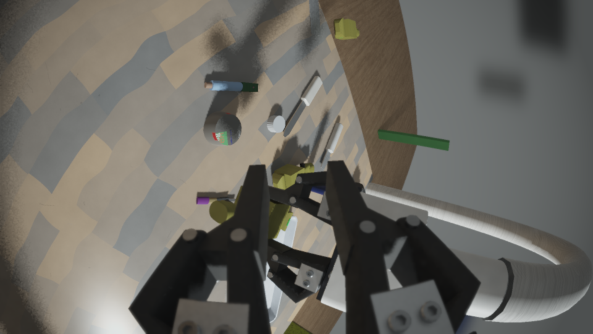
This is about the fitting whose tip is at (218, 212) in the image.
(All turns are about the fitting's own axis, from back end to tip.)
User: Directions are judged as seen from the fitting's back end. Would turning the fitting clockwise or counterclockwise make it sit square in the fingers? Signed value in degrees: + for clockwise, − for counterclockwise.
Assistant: 6

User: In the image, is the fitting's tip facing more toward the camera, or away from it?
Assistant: toward
